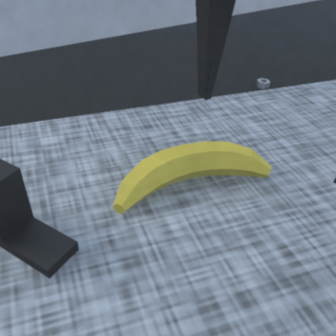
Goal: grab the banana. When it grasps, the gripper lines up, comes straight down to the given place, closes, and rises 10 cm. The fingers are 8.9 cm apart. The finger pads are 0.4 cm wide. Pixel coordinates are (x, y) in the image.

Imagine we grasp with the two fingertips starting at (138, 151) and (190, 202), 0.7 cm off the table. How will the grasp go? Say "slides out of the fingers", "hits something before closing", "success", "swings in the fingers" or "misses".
success
